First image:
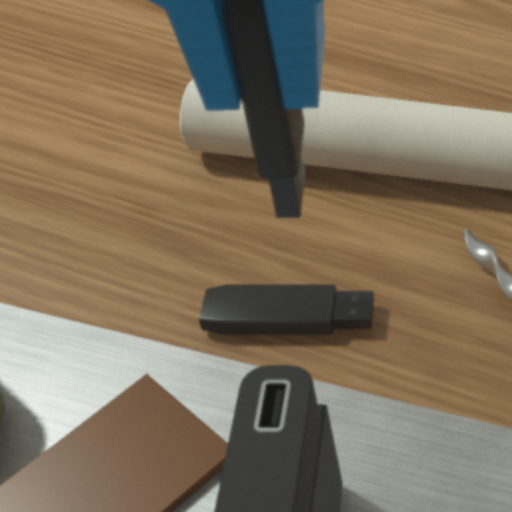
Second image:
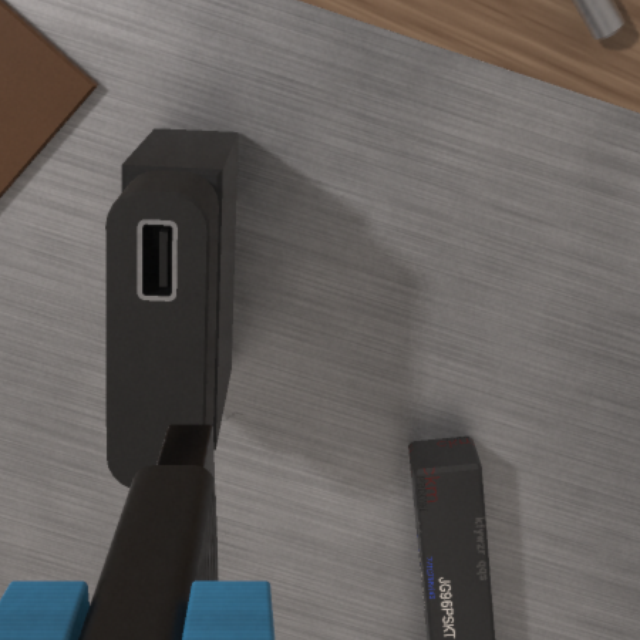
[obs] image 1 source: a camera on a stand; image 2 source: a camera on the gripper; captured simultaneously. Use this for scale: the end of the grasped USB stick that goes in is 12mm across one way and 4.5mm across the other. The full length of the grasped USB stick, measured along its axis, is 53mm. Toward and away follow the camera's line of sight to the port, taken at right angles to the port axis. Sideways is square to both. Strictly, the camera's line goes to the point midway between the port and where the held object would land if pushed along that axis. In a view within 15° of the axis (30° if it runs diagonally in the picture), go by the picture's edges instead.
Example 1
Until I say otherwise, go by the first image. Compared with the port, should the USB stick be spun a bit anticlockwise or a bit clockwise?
clockwise

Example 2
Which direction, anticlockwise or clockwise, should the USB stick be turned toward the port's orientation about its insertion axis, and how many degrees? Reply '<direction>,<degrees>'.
clockwise,3

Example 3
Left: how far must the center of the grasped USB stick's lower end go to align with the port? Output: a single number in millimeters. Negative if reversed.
13.3

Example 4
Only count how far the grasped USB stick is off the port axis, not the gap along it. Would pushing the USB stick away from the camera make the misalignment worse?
No

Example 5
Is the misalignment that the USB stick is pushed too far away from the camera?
No

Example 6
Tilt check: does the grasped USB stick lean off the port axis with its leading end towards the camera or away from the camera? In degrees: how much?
0°
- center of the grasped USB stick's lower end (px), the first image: (291, 195)
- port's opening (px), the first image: (272, 405)
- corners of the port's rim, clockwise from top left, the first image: (265, 382), (287, 383), (279, 428), (257, 428)
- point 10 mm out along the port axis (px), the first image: (266, 380)
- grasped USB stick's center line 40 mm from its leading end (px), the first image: (257, 23)
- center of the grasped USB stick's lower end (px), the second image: (192, 478)
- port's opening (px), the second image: (157, 260)
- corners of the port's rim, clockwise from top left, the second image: (142, 224), (172, 225), (171, 296), (142, 295)
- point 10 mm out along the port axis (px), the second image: (147, 279)
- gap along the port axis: 71.6 mm
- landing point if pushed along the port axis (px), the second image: (241, 267)
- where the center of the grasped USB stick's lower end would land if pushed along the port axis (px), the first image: (332, 407)
